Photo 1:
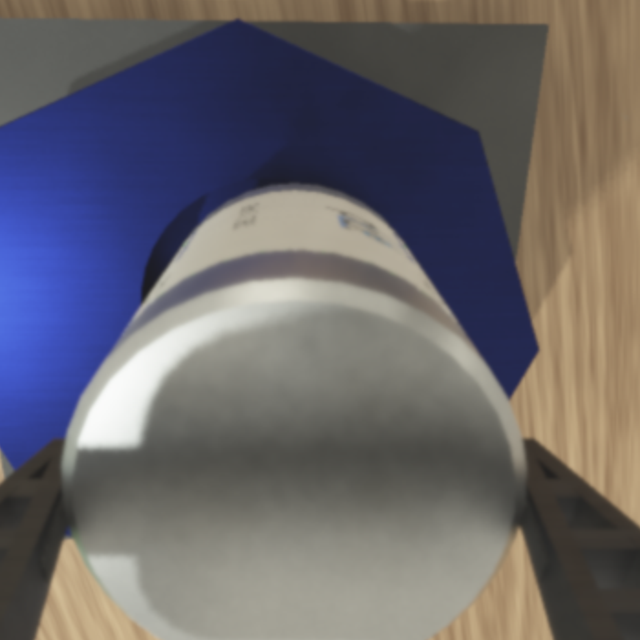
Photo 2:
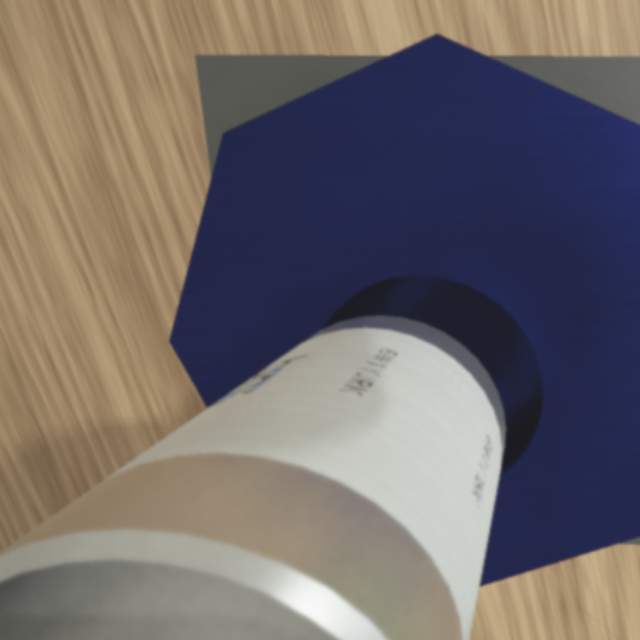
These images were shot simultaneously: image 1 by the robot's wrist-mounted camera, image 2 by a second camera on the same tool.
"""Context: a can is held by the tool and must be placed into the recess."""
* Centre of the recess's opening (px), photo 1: [270, 309]
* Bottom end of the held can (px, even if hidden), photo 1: [294, 310]
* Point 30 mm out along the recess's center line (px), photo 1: [272, 351]
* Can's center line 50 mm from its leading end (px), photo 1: [294, 393]
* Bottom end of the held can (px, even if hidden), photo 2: [391, 424]
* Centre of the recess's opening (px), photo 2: [425, 391]
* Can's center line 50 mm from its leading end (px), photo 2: [310, 551]
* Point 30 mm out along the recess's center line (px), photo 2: [390, 438]
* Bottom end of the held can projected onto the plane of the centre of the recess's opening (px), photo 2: [407, 404]
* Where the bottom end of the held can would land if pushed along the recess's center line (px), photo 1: [291, 293]

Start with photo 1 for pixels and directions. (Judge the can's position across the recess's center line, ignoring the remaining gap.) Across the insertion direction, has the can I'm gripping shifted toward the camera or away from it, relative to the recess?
It has shifted toward the camera.

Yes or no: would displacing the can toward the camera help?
No

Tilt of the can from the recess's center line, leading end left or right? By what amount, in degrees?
Right, 3°

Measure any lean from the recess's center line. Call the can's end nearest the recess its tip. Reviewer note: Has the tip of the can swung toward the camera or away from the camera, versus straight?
The tip has swung 2° away from the camera.

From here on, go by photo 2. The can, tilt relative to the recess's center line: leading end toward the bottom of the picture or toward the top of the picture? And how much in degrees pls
Up, 1°
